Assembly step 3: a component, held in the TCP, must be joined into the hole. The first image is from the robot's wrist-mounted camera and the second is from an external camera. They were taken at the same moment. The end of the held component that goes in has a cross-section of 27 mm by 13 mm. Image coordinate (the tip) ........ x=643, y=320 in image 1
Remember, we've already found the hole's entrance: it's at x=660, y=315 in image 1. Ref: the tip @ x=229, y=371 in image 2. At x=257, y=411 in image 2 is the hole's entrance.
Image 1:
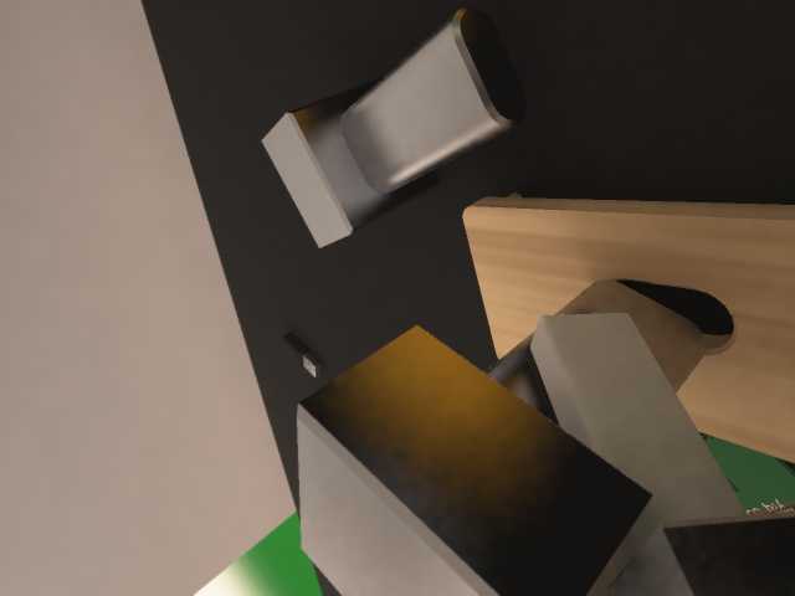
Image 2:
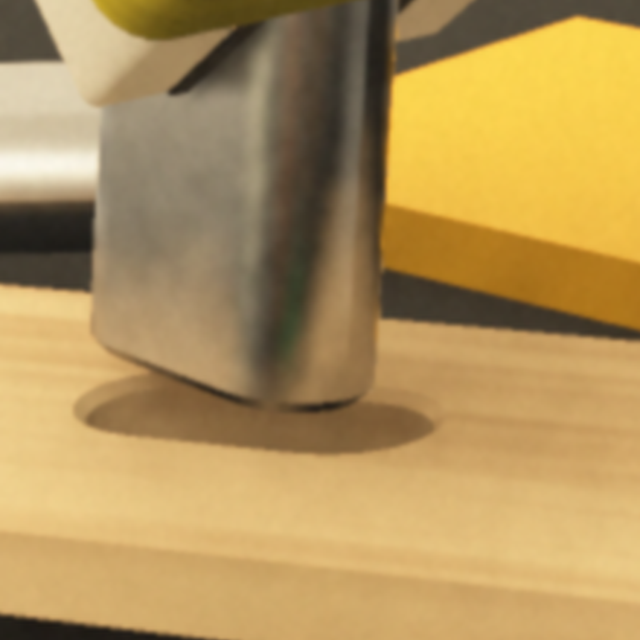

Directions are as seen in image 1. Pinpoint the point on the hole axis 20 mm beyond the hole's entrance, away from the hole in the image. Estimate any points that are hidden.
x=611, y=365
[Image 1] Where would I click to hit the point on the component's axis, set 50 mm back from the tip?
x=512, y=454
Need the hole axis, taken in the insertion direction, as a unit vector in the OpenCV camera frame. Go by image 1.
[0.73, -0.47, 0.50]
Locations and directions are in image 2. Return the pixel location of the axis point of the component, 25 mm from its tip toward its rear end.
x=246, y=56
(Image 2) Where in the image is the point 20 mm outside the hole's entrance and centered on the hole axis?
x=244, y=163
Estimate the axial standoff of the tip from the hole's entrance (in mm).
3 mm
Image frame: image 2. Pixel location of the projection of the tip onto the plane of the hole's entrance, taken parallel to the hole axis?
x=231, y=408
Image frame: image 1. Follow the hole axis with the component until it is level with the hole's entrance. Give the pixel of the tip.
x=650, y=313
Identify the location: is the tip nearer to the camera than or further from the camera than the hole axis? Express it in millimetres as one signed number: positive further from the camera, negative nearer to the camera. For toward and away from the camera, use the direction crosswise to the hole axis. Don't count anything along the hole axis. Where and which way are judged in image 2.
1
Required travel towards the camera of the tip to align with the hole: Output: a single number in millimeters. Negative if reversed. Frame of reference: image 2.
1
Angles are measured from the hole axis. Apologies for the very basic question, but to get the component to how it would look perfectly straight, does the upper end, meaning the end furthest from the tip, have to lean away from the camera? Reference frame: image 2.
No
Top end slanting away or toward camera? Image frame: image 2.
away
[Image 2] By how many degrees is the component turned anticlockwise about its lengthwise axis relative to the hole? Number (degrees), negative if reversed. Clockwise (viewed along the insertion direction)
-25
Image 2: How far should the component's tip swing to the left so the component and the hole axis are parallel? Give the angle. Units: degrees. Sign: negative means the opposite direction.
-6
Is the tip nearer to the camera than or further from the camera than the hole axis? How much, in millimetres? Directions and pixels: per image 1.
further, 1 mm
